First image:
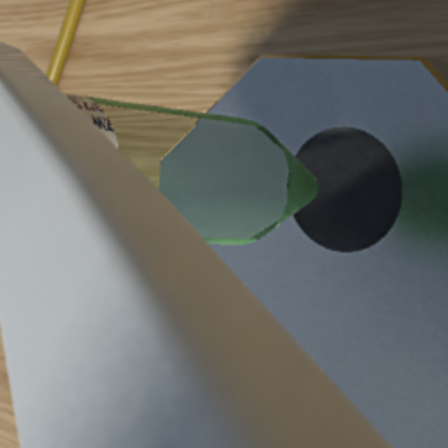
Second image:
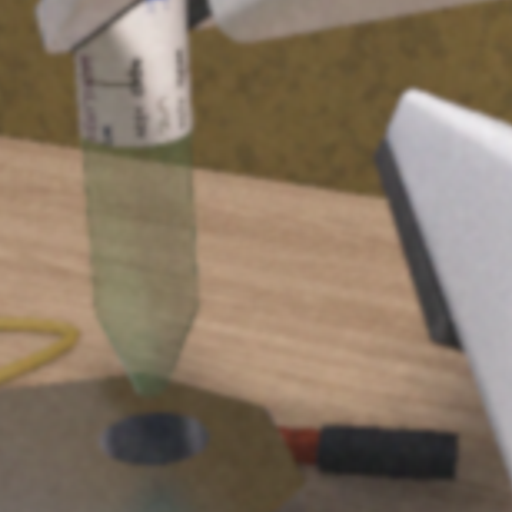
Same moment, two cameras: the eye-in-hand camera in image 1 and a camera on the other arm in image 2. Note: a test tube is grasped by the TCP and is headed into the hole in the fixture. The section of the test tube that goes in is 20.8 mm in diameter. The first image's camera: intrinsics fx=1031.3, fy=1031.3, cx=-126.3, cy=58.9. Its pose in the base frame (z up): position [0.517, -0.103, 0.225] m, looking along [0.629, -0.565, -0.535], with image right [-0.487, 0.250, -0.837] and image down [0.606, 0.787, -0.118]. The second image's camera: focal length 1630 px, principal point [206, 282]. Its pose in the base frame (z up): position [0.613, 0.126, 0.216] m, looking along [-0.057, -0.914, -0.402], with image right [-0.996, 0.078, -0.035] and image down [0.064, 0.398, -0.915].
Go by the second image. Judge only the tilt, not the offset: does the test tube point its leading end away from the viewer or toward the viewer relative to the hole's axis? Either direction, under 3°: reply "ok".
ok
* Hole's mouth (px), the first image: [341, 189]
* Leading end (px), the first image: [304, 187]
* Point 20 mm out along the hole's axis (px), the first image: [271, 183]
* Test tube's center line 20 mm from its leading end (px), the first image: [229, 180]
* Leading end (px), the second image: [151, 391]
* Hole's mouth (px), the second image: [154, 438]
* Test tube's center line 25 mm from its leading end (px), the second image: [144, 278]
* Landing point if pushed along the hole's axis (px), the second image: [154, 439]
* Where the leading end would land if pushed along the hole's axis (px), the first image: [342, 190]
